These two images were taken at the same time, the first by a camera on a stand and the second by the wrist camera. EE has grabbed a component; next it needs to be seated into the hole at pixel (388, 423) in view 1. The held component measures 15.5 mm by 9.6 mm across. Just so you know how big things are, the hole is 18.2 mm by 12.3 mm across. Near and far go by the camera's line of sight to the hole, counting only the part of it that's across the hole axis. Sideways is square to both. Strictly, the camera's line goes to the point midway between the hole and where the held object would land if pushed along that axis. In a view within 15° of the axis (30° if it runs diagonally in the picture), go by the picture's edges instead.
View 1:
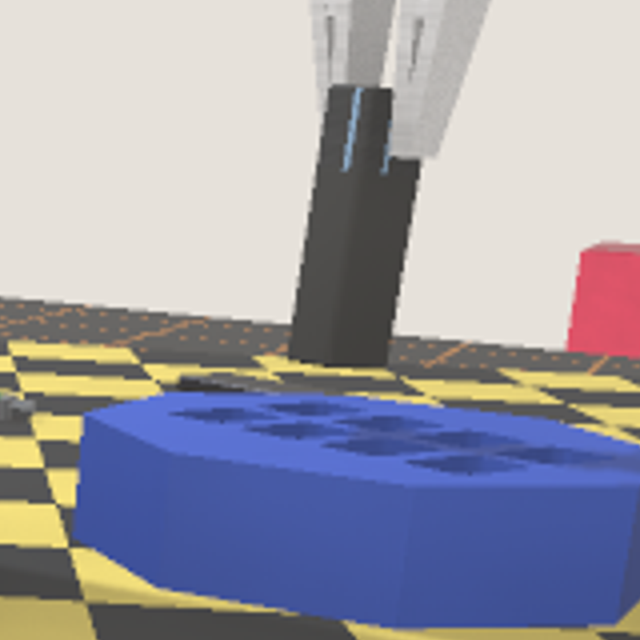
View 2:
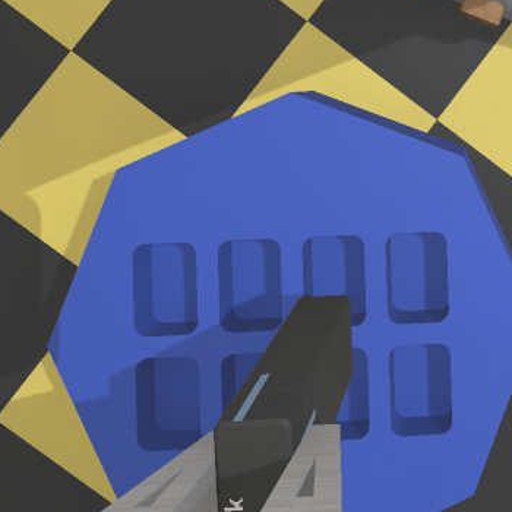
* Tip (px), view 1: [336, 365]
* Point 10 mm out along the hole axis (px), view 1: [396, 363]
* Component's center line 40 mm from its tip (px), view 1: [378, 110]
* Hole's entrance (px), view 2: [337, 394]
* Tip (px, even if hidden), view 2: [325, 336]
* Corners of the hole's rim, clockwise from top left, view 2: [305, 350], [367, 346], [370, 438], [307, 442]
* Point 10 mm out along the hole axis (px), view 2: [327, 418]
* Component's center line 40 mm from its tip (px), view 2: [261, 468]
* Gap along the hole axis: 10.2 mm
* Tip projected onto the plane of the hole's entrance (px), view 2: [336, 317]
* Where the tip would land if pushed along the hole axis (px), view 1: [328, 427]
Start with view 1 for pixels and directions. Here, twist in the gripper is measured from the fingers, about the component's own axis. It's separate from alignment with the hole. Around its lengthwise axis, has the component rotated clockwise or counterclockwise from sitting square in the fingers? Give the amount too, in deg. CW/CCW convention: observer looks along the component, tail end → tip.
0.0°
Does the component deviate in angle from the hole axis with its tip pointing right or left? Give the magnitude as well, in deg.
Left, 2.4°
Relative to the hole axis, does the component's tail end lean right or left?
Right
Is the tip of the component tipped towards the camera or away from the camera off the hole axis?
Towards
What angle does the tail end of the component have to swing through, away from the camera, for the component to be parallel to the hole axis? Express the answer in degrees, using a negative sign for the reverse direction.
-2.9
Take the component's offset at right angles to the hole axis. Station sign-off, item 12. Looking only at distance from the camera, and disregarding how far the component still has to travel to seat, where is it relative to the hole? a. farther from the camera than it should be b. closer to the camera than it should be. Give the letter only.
b
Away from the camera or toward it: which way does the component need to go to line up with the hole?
away
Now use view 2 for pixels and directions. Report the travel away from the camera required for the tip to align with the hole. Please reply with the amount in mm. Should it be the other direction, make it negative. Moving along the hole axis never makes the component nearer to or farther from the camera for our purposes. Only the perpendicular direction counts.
13.6
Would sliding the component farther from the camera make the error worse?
No
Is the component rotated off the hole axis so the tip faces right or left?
Left
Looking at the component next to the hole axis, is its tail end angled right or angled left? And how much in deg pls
Right, 1.7°
